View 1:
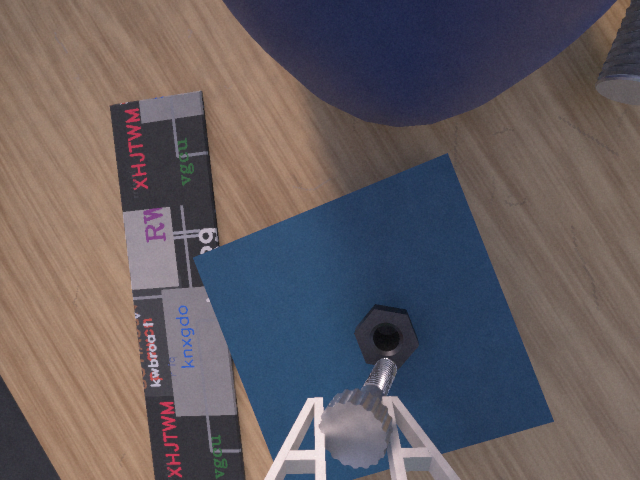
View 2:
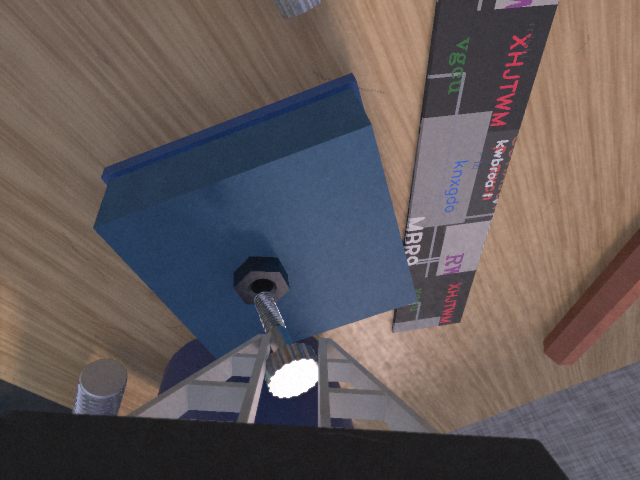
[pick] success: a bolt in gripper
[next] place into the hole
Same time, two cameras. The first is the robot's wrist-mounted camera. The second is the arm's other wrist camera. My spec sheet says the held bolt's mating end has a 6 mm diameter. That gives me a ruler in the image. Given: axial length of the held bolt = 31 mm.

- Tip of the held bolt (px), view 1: (386, 368)
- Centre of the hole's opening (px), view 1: (386, 339)
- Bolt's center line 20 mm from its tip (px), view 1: (366, 406)
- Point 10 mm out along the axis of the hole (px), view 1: (385, 350)
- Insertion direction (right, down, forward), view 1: [0.16, -0.06, 0.98]
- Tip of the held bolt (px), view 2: (262, 298)
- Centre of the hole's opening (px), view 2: (262, 288)
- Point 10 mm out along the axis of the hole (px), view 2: (264, 312)
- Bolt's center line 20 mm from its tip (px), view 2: (282, 346)
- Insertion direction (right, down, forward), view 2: [-0.16, -0.66, 0.73]
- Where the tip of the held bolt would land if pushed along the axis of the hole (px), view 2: (261, 277)
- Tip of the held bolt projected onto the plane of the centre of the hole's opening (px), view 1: (387, 357)

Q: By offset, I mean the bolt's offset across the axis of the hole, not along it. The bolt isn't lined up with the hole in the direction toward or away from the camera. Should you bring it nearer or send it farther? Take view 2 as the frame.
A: Farther

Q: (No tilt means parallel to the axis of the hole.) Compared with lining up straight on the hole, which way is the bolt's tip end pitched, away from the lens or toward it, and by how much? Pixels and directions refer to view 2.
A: Away from the lens, 6°

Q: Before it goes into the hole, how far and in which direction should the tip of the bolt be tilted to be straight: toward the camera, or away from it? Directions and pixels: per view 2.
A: 6° toward the camera

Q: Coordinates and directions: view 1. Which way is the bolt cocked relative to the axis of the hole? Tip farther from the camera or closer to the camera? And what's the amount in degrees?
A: 7° closer

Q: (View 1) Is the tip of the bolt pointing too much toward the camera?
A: Yes
